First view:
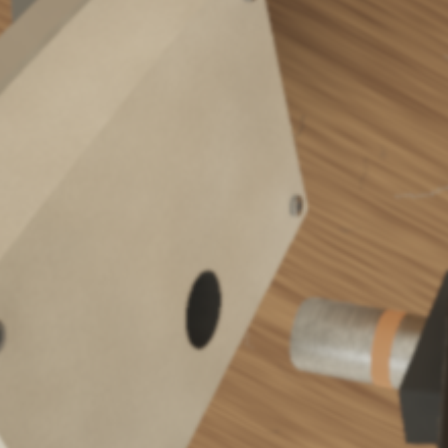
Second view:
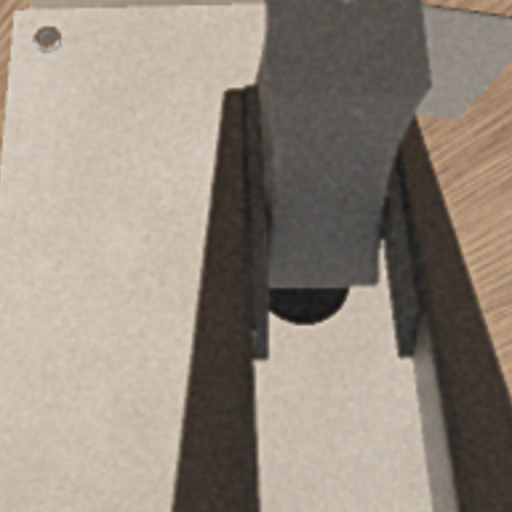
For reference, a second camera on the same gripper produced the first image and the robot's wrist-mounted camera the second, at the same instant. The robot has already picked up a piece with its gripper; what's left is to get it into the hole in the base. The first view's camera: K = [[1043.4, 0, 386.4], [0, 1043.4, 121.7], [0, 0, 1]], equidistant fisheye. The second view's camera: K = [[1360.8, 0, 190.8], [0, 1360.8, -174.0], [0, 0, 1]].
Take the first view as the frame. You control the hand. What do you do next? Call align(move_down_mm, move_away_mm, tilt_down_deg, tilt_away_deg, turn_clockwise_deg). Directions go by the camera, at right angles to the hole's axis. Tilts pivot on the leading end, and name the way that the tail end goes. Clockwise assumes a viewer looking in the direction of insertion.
align(-1.2, 1.0, -2, 1, 0)
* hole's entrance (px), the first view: (203, 309)
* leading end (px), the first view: (304, 332)
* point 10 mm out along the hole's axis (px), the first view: (262, 318)
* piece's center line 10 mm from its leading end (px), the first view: (367, 344)
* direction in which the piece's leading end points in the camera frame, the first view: [-0.94, -0.10, 0.31]
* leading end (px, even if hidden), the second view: (306, 237)
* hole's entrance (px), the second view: (302, 277)
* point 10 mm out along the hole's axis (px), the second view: (304, 248)
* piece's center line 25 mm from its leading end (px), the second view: (316, 156)
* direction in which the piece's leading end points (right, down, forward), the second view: [0.03, 0.59, 0.81]
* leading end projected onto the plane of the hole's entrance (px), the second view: (303, 288)
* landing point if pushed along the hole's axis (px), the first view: (200, 316)
